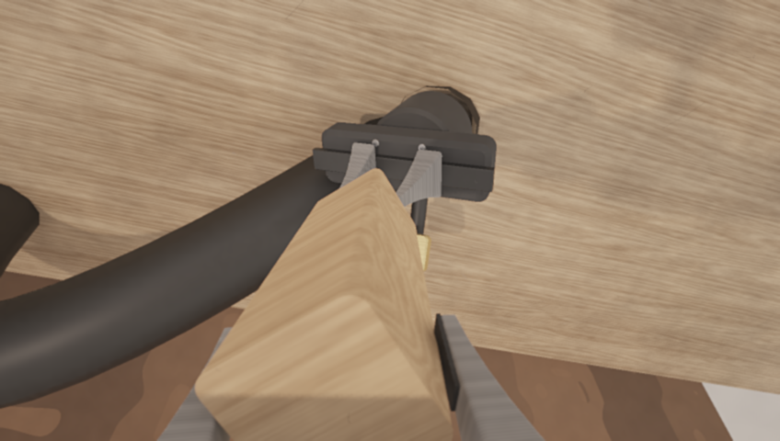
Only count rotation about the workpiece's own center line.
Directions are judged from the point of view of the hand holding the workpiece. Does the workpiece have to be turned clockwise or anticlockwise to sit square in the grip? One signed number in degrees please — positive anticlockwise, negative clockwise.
-31
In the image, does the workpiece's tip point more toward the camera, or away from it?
Away
